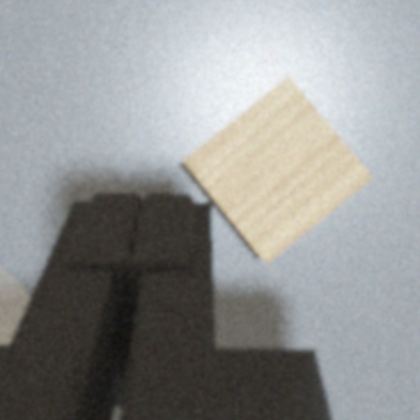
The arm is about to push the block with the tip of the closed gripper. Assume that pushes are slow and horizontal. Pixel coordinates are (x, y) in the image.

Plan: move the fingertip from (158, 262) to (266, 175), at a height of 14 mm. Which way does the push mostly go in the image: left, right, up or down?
right

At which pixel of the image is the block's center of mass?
(274, 168)

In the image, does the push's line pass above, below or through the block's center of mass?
Through it

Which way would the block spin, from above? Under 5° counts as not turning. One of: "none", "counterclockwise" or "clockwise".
none
